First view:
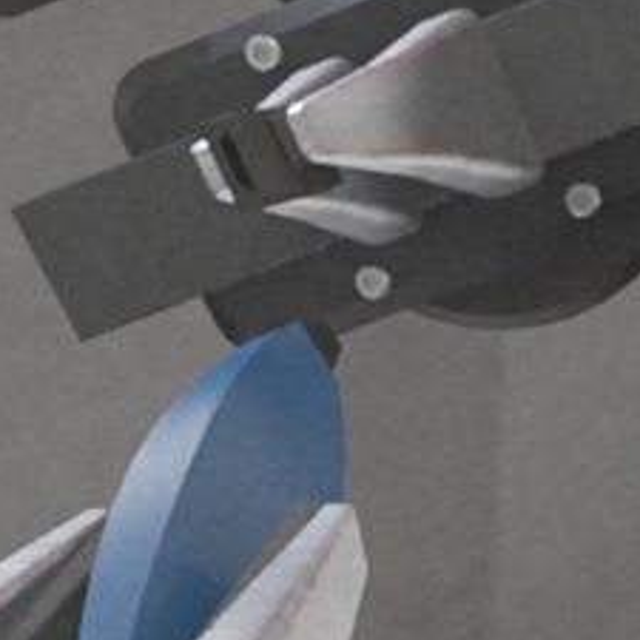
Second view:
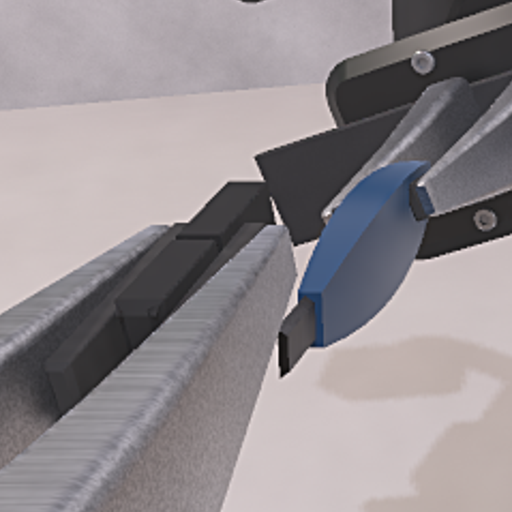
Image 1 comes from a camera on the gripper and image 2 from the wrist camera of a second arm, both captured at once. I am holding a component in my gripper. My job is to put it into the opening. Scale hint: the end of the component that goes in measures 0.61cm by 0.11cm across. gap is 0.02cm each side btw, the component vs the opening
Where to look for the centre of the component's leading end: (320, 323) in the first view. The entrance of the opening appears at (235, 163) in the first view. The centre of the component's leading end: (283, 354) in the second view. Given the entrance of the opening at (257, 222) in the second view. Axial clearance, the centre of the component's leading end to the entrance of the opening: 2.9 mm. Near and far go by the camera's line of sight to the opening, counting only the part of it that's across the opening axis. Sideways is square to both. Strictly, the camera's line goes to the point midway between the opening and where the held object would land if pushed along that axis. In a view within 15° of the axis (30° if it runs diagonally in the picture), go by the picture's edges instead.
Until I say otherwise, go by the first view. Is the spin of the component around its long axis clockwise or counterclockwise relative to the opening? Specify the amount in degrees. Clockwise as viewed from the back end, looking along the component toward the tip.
3.8° counterclockwise

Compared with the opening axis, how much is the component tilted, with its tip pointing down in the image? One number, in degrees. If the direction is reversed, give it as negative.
-10.9

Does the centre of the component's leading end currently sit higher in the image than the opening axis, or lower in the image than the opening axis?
Lower

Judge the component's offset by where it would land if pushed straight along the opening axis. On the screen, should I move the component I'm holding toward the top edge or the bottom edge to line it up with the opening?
top

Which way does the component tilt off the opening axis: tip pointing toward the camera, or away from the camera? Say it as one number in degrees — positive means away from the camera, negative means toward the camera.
+6.0

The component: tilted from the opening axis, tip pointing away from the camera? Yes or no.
Yes

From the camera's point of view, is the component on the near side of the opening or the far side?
The near side.

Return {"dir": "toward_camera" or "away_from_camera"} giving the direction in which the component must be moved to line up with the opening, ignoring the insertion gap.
{"dir": "away_from_camera"}
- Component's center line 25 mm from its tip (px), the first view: (282, 410)
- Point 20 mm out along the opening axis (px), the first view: (152, 176)
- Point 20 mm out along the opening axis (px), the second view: (324, 143)
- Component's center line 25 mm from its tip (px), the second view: (341, 281)
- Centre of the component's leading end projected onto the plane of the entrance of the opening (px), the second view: (273, 368)
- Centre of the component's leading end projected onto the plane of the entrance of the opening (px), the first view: (329, 319)
